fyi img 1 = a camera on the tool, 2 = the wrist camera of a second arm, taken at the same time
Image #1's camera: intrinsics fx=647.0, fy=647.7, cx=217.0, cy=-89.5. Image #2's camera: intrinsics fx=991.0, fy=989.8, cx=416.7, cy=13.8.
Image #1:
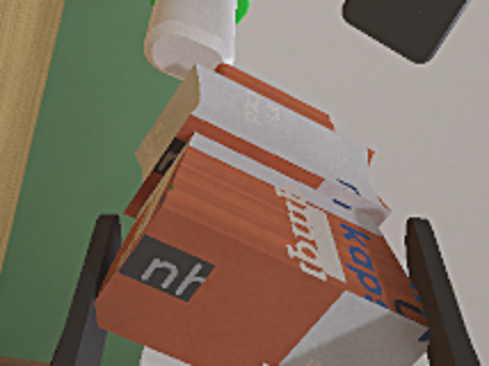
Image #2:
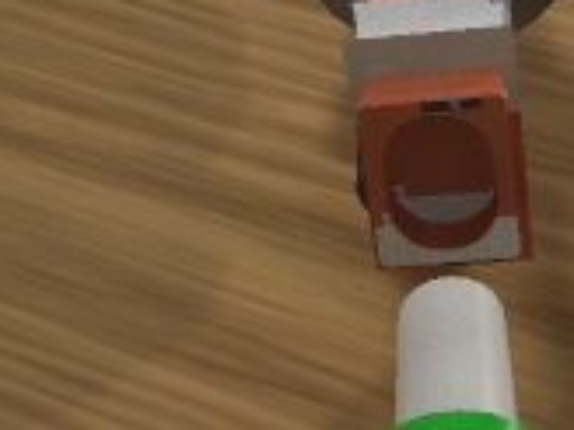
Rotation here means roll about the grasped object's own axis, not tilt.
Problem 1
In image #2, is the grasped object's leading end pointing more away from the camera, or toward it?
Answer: toward
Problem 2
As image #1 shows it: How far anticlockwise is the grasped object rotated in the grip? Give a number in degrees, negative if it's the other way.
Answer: -32
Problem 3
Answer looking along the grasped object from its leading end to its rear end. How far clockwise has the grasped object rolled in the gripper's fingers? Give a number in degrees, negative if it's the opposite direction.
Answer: -32
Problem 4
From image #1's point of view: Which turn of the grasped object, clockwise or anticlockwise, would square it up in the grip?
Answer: anticlockwise
